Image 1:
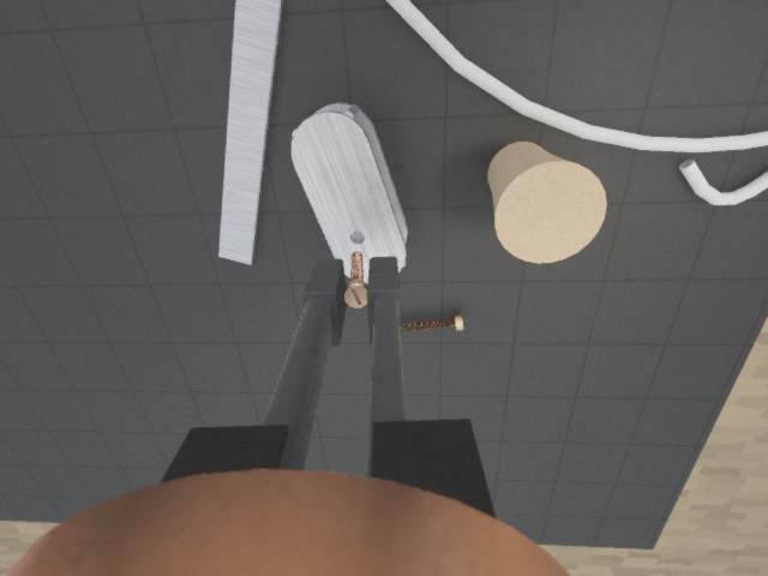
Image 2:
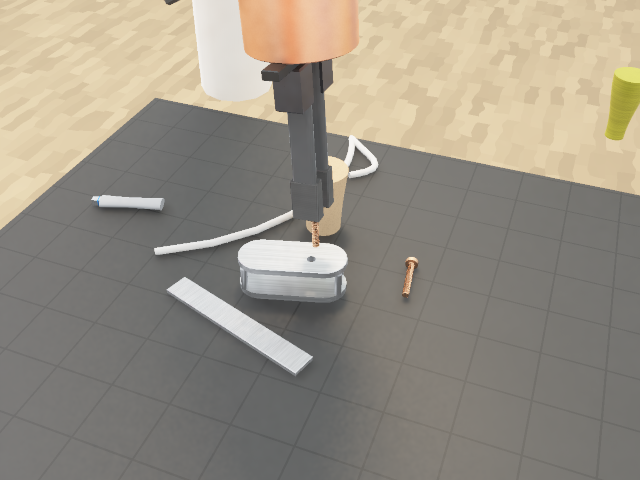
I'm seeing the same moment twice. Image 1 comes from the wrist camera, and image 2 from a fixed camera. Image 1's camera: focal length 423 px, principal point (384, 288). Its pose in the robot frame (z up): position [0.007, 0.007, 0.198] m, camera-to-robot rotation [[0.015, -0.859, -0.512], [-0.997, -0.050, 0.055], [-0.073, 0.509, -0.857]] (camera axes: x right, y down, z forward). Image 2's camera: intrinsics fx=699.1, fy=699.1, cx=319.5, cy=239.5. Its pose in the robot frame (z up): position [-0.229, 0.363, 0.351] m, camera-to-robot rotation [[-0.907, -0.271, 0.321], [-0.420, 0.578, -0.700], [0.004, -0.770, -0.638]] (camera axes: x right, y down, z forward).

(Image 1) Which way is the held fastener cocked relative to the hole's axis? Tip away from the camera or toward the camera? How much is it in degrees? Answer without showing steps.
away, 7°
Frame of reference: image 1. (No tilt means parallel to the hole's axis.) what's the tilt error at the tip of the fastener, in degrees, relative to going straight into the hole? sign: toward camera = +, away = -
-7°
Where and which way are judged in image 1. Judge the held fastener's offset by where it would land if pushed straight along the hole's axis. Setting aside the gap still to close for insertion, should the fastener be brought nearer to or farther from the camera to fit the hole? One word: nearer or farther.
nearer
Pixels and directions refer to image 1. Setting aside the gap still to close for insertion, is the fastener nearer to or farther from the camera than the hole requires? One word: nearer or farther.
farther
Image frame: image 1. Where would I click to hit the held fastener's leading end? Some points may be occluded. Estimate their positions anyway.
(357, 256)
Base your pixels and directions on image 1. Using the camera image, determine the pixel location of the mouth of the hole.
(357, 237)
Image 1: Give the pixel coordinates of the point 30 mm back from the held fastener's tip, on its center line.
(356, 287)
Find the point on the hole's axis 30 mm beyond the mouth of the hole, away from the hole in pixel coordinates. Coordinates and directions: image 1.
(347, 270)
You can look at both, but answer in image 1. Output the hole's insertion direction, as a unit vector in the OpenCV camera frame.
[0.07, -0.51, 0.86]
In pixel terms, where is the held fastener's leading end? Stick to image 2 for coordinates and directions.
(315, 245)
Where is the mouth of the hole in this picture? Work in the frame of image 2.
(311, 259)
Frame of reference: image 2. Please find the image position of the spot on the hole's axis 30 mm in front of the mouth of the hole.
(311, 225)
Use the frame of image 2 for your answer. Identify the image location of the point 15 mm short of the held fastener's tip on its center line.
(315, 227)
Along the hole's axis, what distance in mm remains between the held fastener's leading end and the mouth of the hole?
12 mm
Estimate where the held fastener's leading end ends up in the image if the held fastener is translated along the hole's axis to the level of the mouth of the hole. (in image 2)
(315, 259)
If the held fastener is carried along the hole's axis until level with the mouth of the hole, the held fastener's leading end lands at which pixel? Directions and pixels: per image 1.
(360, 243)
